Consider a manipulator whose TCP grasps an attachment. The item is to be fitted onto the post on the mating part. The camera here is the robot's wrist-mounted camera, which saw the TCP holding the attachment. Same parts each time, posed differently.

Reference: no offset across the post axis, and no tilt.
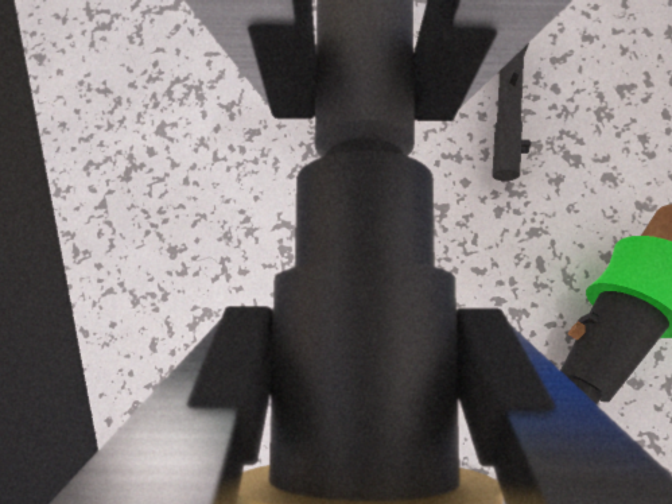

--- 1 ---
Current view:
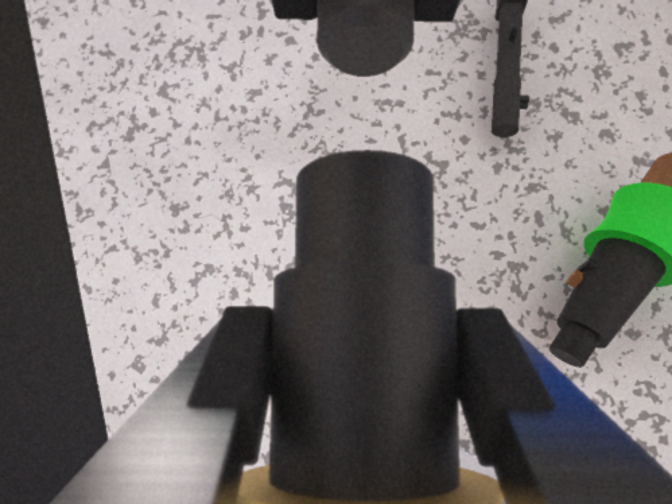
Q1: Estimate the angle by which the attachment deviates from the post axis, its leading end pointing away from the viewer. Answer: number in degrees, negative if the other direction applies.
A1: 0
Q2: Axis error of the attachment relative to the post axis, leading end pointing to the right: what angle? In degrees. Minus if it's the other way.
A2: 0

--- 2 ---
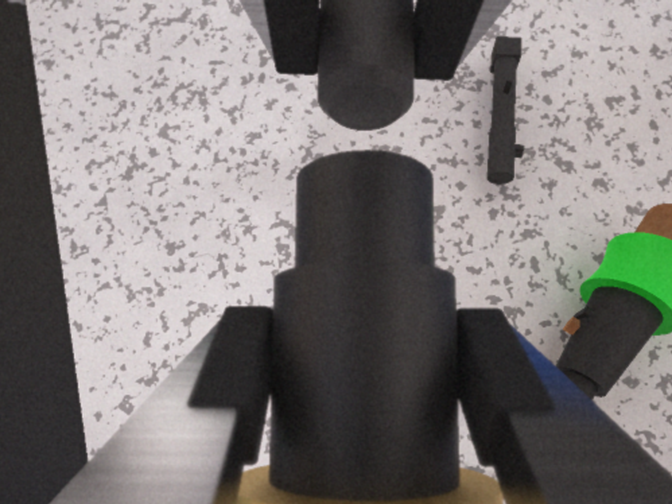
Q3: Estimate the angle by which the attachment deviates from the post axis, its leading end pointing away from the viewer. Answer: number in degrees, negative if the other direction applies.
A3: -4
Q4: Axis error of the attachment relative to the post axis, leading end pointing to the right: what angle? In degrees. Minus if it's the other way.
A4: -1

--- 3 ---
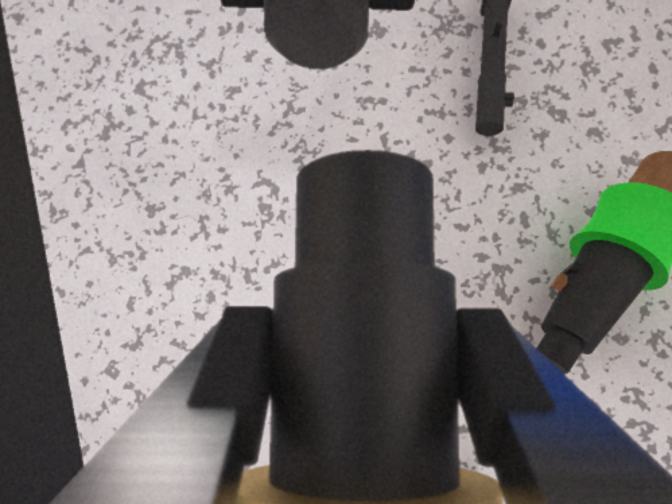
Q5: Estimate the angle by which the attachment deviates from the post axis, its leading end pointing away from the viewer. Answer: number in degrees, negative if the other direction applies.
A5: 0
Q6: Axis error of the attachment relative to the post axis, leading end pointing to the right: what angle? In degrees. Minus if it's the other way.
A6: 0

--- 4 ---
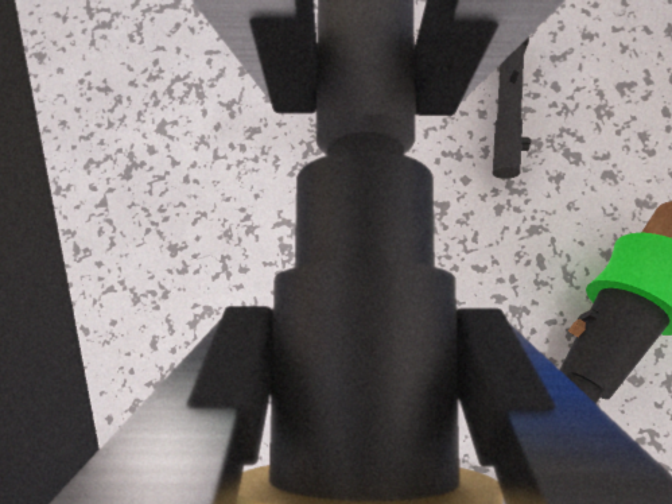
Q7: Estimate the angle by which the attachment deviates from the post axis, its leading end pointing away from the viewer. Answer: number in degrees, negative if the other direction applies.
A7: 0
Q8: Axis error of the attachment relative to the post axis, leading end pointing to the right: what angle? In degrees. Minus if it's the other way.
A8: 0

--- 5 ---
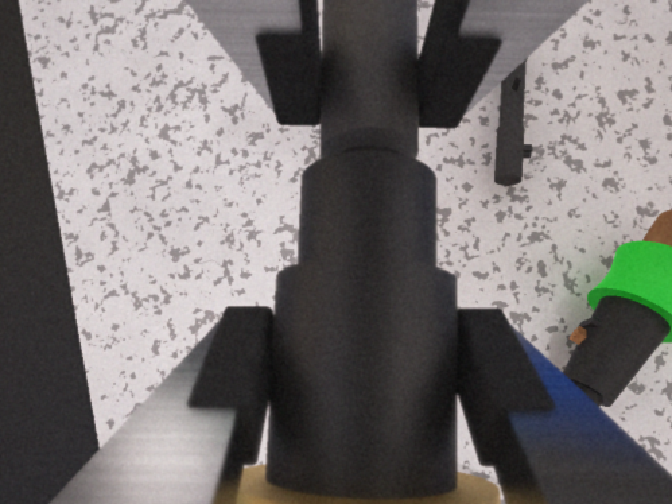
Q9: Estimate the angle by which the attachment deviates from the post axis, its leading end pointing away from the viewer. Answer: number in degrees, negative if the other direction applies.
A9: 1
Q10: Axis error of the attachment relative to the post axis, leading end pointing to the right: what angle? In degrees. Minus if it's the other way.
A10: 1

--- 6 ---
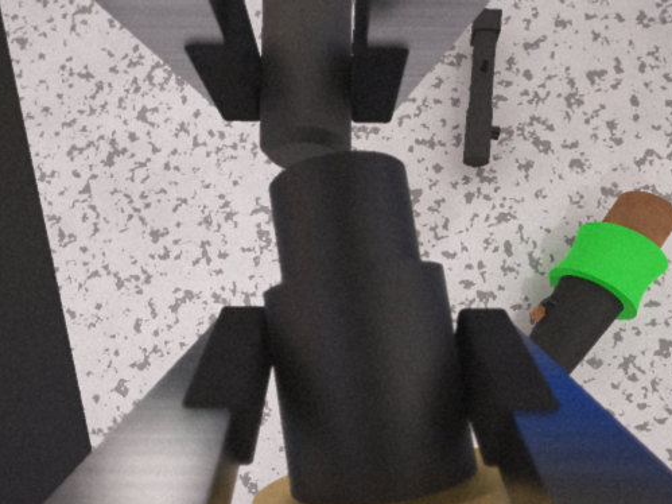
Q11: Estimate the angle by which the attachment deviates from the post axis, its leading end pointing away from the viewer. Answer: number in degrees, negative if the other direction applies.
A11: 1
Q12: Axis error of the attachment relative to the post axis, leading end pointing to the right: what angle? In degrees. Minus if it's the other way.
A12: -9
